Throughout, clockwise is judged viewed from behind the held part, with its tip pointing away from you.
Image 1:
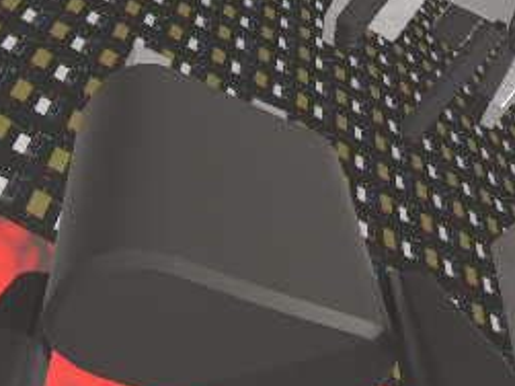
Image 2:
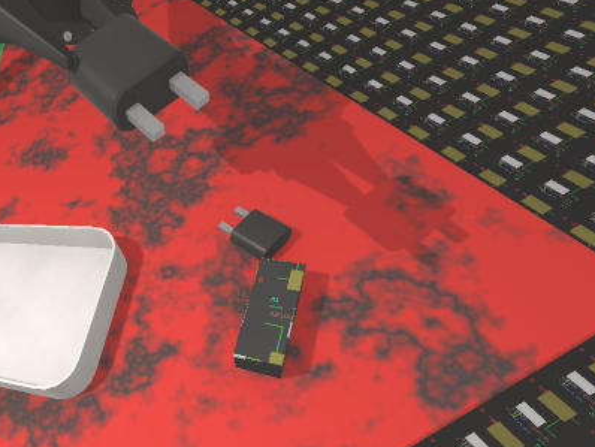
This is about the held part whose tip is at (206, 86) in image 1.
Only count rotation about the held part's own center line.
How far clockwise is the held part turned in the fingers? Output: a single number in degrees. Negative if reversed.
29
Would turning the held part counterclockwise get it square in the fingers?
yes
